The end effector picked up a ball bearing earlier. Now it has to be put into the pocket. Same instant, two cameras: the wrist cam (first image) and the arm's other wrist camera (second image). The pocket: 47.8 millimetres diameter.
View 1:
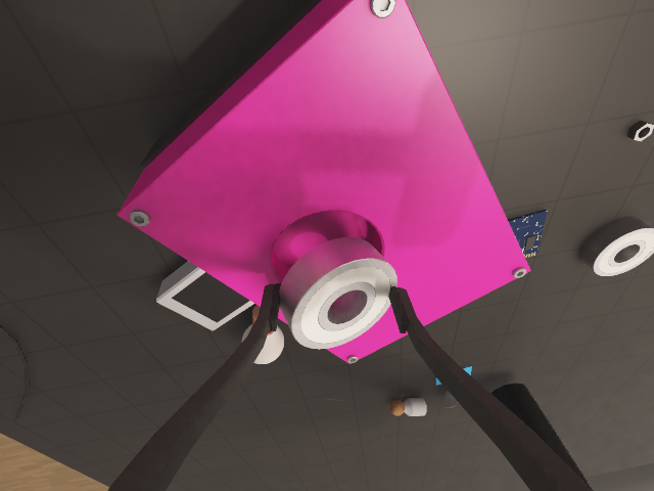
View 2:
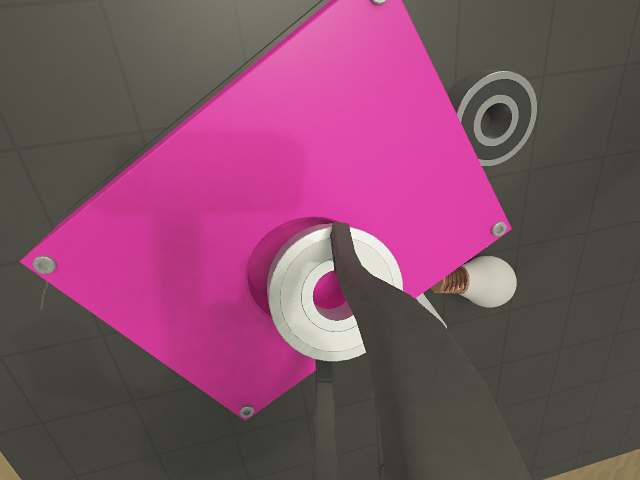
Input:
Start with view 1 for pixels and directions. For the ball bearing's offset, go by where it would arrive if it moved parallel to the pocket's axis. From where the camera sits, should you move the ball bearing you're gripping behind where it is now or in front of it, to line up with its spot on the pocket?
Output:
In front
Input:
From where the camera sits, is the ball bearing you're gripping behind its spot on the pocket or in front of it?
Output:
Behind
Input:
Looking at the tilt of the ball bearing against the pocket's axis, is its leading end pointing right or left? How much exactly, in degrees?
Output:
Left, 18°
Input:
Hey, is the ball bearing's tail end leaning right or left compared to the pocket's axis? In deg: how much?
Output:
Right, 18°
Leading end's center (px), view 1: [331, 284]
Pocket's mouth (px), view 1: [328, 258]
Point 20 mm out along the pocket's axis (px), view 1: [335, 293]
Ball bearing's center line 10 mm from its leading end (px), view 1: [342, 300]
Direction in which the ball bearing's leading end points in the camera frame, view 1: [-0.44, -0.56, 0.70]
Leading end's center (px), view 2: [329, 285]
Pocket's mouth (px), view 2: [309, 275]
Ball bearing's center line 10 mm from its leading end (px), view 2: [335, 292]
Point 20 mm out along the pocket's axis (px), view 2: [320, 304]
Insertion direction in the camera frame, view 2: [-0.21, -0.41, 0.89]
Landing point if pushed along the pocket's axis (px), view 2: [324, 273]
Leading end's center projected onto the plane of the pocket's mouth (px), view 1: [328, 268]
